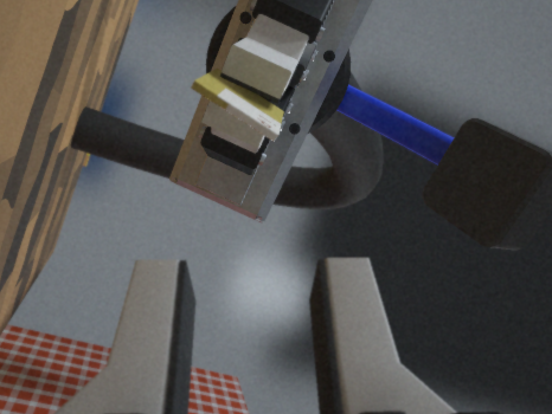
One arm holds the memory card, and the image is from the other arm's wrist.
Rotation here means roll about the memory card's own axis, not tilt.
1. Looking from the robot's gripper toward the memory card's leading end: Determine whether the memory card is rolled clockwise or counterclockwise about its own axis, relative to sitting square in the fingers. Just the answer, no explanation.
Counterclockwise
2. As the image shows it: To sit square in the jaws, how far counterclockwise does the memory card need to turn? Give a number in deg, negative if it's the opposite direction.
9
